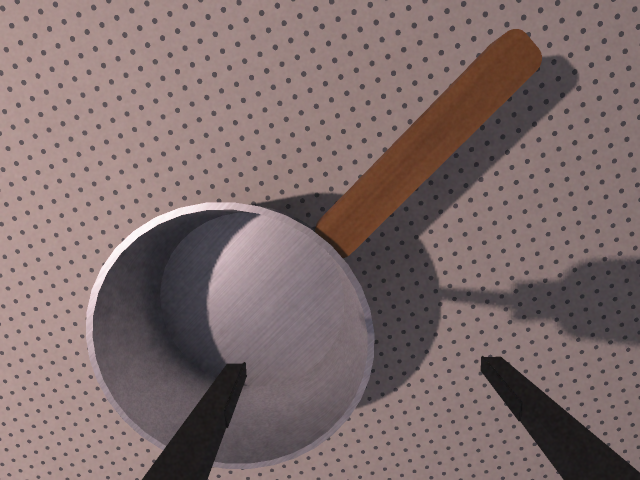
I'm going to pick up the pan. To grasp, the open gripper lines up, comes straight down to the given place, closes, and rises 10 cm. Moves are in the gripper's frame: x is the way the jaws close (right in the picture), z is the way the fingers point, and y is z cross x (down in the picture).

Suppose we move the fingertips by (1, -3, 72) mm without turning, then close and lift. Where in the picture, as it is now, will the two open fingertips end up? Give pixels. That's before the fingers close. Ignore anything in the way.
(275, 294) and (429, 290)

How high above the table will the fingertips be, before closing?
40 mm

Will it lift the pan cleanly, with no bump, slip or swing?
No.

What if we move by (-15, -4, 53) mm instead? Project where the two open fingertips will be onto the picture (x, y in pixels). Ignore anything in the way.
(238, 305) and (407, 300)

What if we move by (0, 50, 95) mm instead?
(282, 358) and (415, 355)
